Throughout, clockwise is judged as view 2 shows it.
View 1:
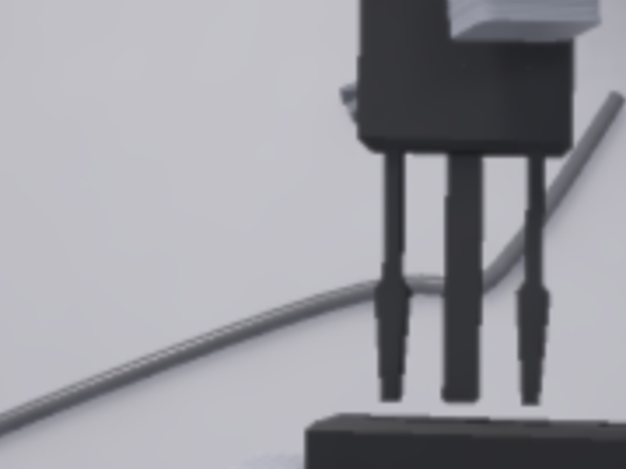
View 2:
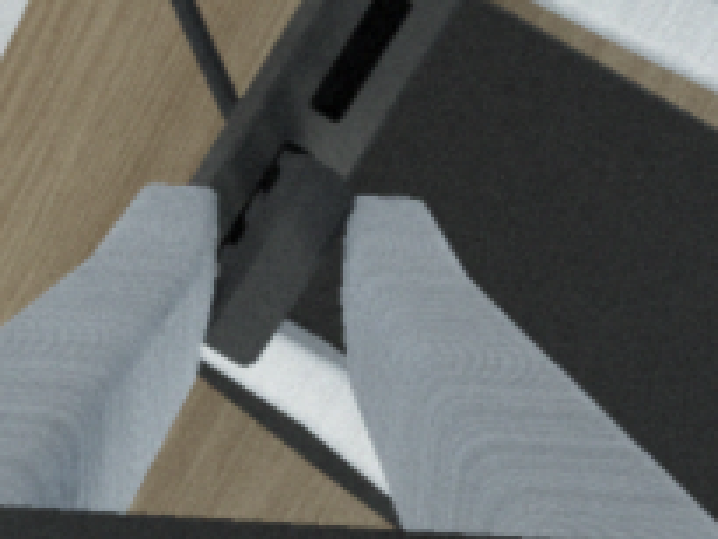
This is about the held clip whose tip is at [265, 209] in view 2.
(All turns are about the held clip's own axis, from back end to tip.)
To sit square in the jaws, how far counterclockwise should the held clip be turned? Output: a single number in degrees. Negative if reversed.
29
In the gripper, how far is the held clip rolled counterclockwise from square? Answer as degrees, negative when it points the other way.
-29
